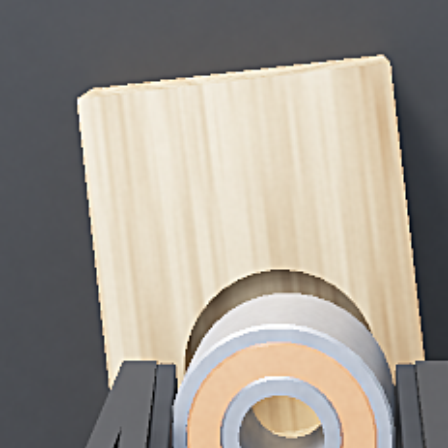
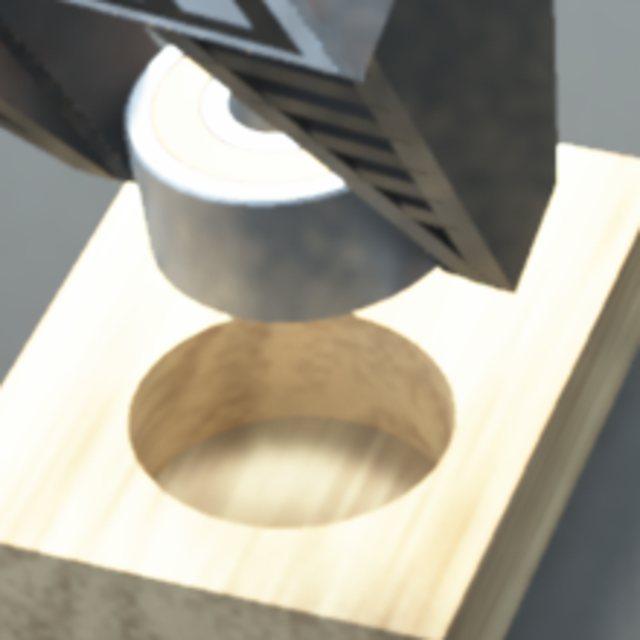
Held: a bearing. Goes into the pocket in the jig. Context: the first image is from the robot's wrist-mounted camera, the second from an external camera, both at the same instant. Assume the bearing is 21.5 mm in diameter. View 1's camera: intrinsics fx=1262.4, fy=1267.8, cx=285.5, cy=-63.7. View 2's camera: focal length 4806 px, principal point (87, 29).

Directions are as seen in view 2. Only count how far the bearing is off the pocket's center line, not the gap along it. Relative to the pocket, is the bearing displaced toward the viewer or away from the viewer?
Away from the viewer
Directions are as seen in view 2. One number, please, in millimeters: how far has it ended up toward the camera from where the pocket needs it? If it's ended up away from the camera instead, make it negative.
-1.4 mm
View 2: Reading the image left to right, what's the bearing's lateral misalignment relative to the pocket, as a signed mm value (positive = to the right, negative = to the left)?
+1.9 mm
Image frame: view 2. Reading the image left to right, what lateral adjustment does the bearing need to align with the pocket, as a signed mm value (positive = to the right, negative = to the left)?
-1.9 mm
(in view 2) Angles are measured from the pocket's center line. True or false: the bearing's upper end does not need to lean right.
false
